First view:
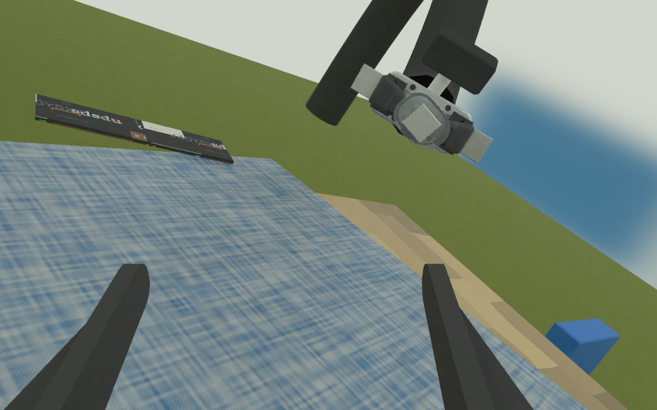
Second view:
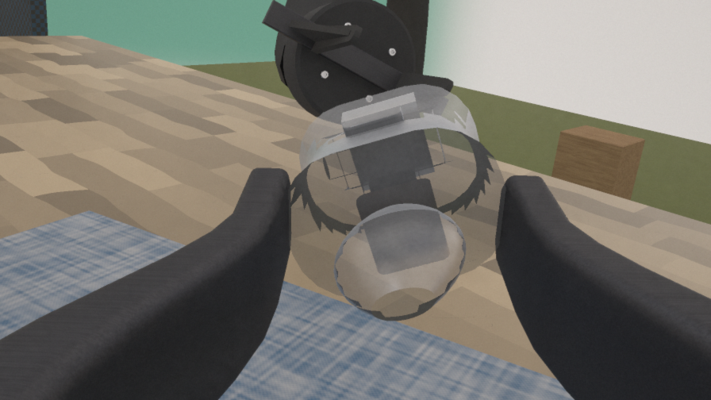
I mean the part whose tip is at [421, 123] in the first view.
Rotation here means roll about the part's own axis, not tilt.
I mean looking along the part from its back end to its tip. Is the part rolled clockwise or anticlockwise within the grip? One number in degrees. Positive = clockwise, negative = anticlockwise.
-18.1
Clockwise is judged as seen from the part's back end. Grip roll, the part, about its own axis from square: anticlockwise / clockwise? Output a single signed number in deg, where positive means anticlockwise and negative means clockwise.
+18.1
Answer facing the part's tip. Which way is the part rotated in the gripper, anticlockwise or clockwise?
Clockwise
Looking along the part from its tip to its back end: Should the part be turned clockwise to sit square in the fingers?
No
